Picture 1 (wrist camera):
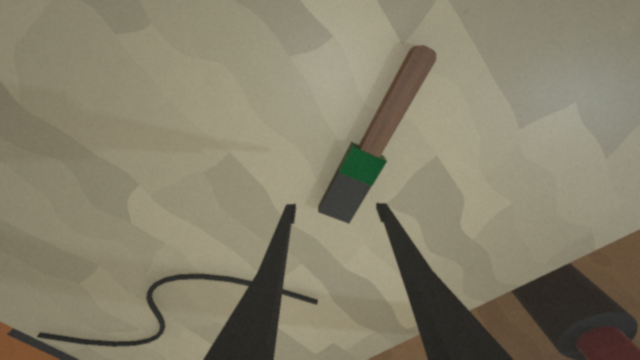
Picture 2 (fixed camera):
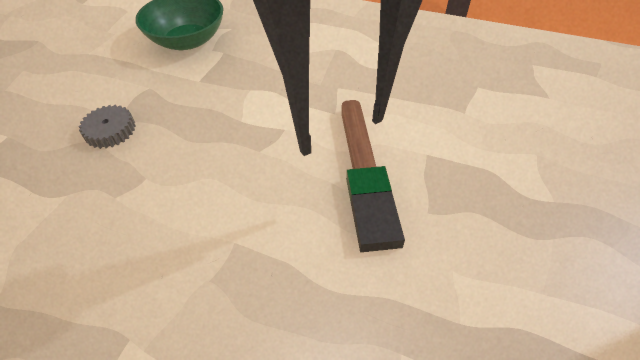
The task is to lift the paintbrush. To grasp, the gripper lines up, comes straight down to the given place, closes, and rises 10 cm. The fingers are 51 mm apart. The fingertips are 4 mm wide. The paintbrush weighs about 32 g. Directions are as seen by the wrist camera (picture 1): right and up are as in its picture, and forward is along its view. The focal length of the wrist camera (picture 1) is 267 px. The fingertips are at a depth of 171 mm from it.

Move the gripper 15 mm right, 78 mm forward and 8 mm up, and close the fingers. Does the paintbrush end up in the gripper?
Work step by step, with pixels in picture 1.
Open fingertips: [319, 189] and [374, 189]
Their height above the table: 3 mm
Way in: clear.
The fingers overlap it by 9 mm from their tips.
Width at the pads: 37 mm
Once gripped, the pads press on it about 25° from head-on.
Weight: about 32 g
Center of mass: [368, 152], 41 mm horizontally from the middle of where it's gripped
The pads can hold that.
Answer: Yes

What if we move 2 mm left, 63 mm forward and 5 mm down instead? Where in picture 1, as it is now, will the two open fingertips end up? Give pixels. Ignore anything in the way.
[300, 205] and [358, 204]

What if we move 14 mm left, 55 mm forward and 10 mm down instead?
[285, 211] and [345, 210]

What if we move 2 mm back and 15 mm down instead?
[295, 229] and [376, 228]

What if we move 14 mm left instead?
[275, 206] and [354, 205]

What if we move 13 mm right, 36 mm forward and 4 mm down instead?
[317, 206] and [383, 205]

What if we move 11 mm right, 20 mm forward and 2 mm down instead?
[313, 206] and [385, 205]

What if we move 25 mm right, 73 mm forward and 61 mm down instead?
[331, 264] and [386, 264]
